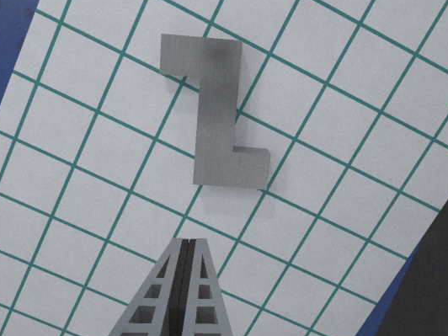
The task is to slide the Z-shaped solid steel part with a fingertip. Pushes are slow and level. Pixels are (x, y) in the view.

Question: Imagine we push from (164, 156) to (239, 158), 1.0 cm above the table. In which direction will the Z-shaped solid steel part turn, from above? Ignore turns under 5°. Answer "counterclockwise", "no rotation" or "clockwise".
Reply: counterclockwise
